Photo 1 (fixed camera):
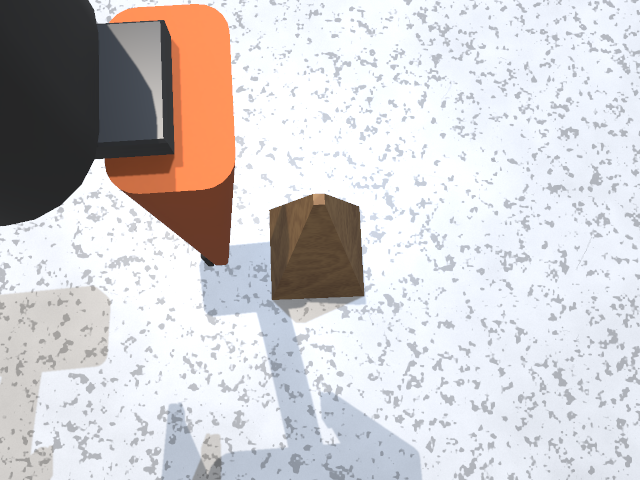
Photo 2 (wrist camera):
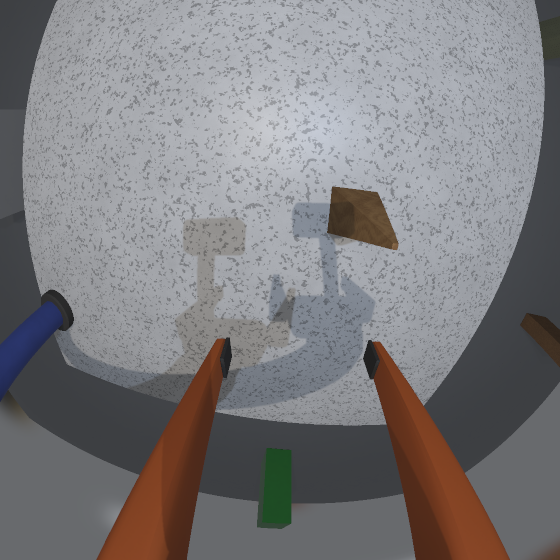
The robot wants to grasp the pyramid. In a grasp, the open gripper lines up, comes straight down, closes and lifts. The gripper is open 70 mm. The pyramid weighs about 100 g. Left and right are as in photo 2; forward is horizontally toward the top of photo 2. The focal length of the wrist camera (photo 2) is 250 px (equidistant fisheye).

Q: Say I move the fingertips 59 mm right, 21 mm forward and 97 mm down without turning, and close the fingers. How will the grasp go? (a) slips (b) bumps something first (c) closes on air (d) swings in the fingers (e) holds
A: e

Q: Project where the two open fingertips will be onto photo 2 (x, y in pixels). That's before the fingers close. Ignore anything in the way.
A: (323, 247) and (401, 251)

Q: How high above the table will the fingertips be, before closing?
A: 109 mm

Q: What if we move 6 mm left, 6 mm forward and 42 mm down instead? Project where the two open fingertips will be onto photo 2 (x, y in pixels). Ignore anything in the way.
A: (233, 296) and (341, 299)

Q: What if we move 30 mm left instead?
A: (178, 343) and (309, 350)

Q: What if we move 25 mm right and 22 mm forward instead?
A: (280, 312) and (418, 313)

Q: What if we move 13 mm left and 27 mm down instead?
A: (218, 316) and (333, 320)

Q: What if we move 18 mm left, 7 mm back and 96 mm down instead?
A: (232, 277) and (313, 279)

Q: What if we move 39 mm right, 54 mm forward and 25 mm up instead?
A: (324, 272) and (488, 279)

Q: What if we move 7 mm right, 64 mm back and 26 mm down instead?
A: (256, 387) and (348, 387)

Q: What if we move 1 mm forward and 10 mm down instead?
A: (234, 332) and (361, 335)
